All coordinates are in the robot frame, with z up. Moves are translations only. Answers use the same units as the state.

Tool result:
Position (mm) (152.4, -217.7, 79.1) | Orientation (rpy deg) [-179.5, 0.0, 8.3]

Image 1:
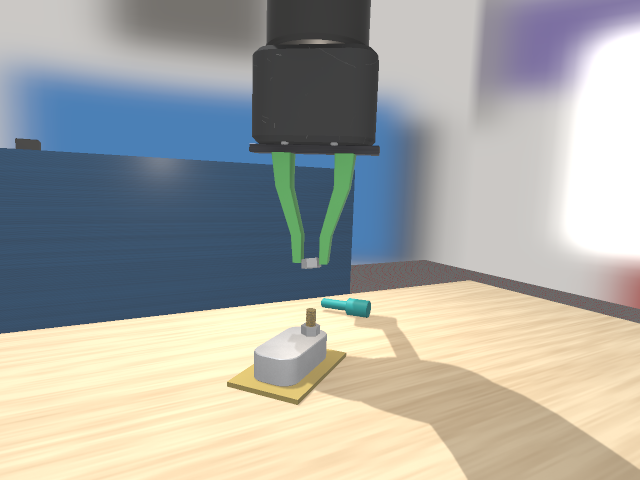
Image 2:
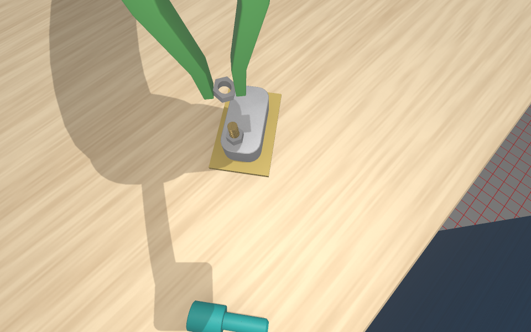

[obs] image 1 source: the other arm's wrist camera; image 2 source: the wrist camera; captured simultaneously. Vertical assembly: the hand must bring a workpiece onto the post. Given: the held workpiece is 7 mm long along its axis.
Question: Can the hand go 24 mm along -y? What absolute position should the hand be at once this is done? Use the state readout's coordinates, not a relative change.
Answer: (152.4, -241.7, 79.1)
